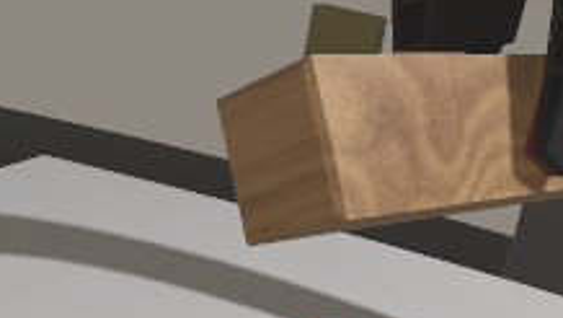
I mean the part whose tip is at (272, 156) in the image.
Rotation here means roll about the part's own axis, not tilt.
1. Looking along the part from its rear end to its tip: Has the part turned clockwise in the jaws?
Yes

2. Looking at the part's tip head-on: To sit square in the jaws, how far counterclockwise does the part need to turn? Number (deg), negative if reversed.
-7

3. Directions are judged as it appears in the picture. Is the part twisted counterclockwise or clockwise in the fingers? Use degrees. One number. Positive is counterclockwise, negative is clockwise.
+7
